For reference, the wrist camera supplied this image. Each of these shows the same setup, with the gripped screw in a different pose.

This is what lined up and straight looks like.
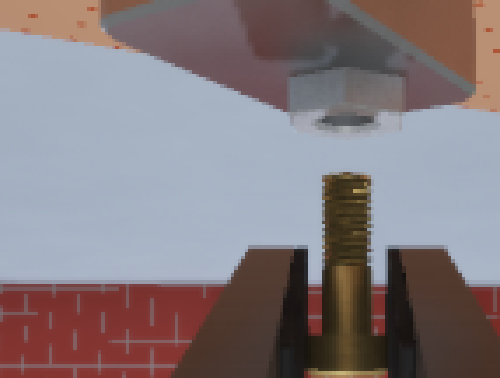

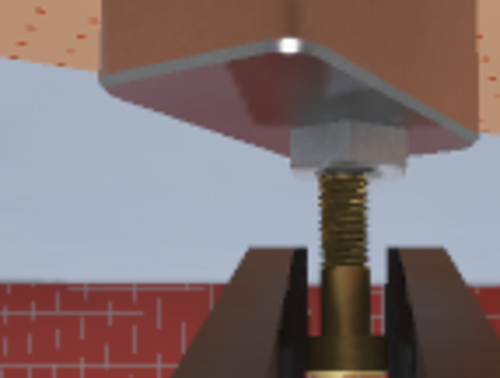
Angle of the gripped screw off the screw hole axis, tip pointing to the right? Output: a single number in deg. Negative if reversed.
-1
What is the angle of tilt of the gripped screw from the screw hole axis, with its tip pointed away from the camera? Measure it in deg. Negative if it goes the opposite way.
0
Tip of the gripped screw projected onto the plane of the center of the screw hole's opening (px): (343, 176)

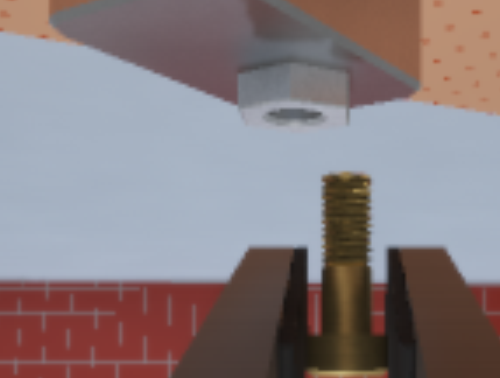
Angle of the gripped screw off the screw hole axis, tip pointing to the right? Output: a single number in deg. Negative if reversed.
0
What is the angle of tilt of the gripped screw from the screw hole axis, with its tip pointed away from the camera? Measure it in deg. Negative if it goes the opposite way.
0
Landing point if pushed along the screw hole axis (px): (346, 109)

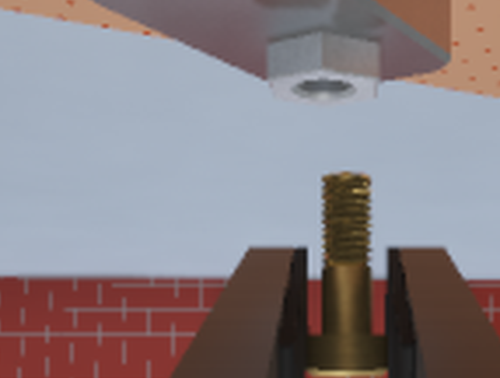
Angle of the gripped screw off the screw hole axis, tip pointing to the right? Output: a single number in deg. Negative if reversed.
0
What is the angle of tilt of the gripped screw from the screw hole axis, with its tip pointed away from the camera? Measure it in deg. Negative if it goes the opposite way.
0
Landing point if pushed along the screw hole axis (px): (346, 85)

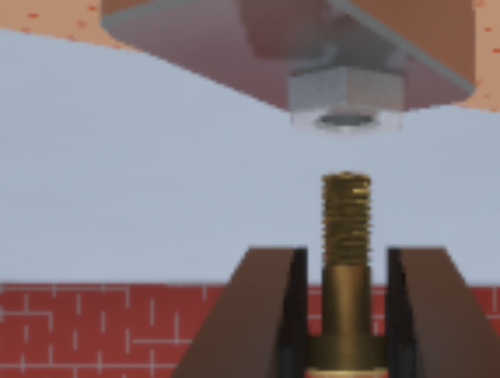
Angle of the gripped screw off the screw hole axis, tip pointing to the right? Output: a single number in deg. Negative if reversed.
0
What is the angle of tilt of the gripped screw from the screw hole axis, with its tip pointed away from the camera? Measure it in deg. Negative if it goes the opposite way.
0
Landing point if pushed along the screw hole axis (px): (346, 123)

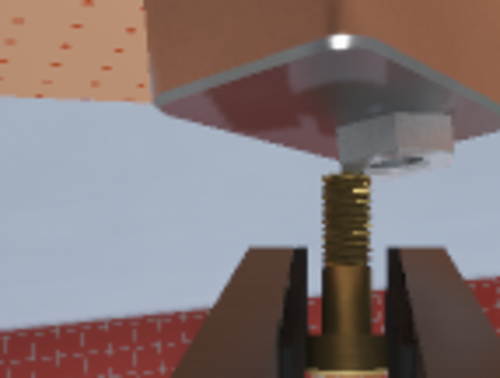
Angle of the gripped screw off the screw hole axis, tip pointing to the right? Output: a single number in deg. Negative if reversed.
7
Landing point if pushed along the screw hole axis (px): (346, 172)

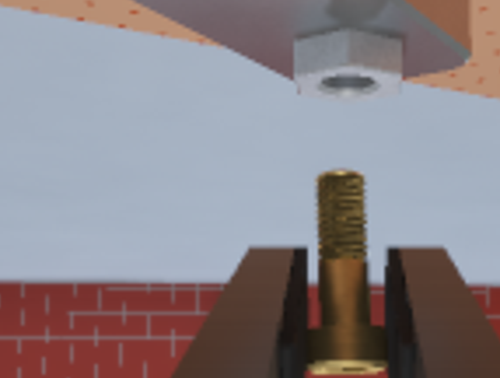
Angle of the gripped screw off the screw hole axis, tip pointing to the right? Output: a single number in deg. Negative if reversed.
-2
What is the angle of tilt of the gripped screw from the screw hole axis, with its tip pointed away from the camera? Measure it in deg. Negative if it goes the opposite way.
6
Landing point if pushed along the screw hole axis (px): (340, 79)

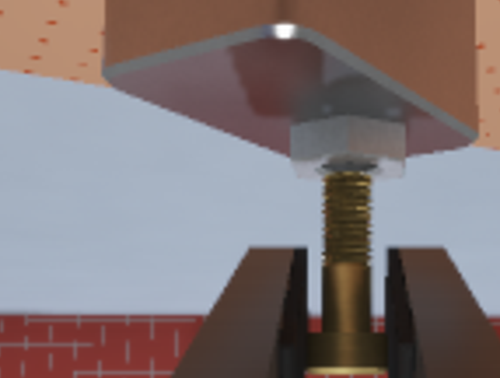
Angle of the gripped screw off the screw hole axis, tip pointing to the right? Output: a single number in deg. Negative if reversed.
0
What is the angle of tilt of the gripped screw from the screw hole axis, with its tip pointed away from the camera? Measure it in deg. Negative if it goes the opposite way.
0
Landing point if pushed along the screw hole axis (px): (347, 170)
